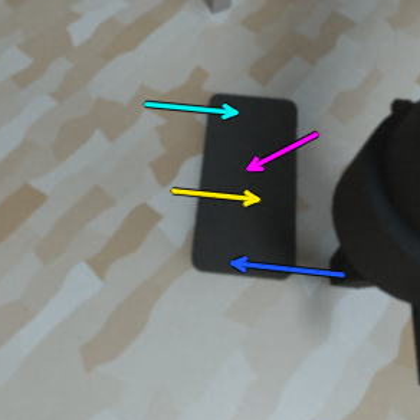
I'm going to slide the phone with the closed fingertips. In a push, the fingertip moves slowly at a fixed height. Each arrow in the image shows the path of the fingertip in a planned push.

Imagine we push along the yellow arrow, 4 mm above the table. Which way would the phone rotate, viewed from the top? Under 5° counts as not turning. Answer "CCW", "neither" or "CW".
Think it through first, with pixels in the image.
The push goes from [173, 191] to [257, 199].
In the image, it goes mostly right.
The center of mass is at [247, 178].
The push's line passes below the center of mass.
Pushing right, below the center of mass, turns it counterclockwise.
Answer: CCW
